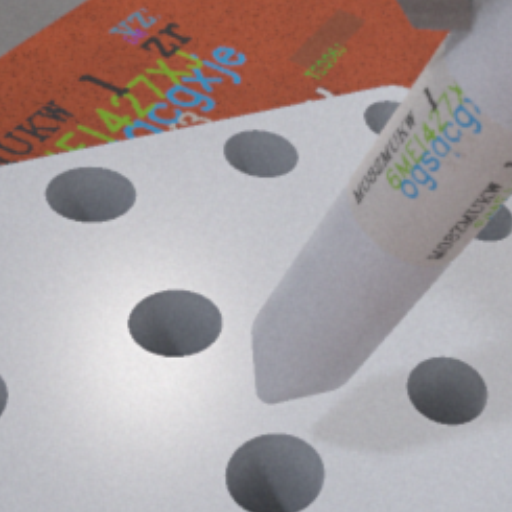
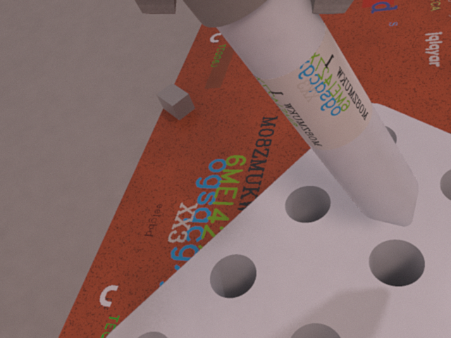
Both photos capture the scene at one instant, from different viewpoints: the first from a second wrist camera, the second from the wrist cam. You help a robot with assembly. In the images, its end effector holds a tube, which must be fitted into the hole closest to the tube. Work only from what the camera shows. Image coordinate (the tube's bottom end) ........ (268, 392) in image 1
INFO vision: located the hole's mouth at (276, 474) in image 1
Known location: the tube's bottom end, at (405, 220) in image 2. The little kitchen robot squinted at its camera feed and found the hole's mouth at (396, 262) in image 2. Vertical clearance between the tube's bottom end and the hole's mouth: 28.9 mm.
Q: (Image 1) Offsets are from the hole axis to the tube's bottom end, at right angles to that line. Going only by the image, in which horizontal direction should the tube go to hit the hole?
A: Rightward
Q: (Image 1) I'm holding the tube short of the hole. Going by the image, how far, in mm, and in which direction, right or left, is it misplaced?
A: 3.6 mm, left
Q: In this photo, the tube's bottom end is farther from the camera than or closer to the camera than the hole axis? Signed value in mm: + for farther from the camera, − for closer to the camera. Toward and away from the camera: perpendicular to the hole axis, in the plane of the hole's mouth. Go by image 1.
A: 1.0
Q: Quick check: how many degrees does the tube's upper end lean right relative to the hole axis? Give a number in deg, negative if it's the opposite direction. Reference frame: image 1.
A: 17.5
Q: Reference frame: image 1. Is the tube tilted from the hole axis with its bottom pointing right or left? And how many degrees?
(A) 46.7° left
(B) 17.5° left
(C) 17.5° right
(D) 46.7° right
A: B
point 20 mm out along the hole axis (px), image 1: (283, 424)
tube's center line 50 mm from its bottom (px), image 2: (345, 133)
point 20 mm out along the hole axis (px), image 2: (394, 234)
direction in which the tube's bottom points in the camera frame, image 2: [0.56, 0.55, 0.62]
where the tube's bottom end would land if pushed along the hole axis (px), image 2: (406, 262)
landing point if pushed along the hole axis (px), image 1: (259, 468)
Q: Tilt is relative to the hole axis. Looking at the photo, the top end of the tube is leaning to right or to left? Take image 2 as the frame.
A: left
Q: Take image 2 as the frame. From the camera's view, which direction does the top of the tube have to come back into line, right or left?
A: Right
